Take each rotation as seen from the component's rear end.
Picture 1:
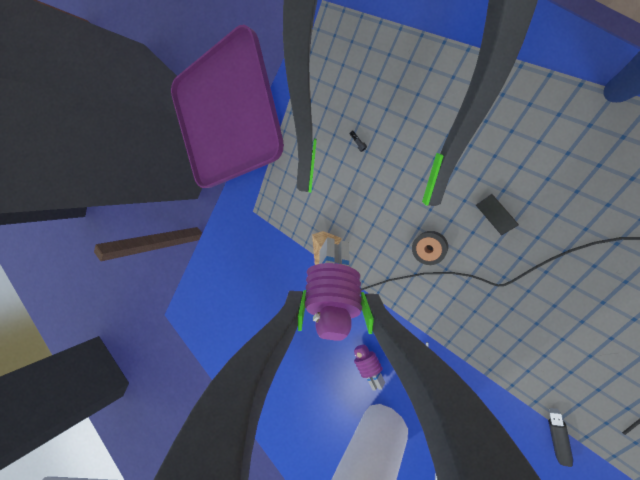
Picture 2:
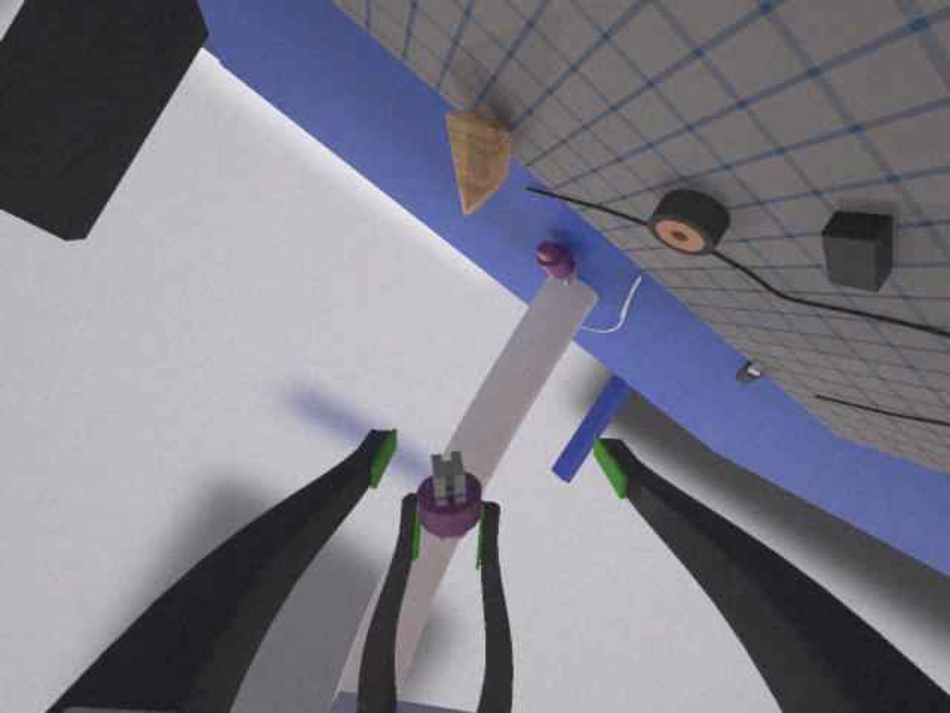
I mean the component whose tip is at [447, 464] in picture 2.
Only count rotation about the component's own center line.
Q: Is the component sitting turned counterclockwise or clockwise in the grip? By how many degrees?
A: Clockwise, 18°
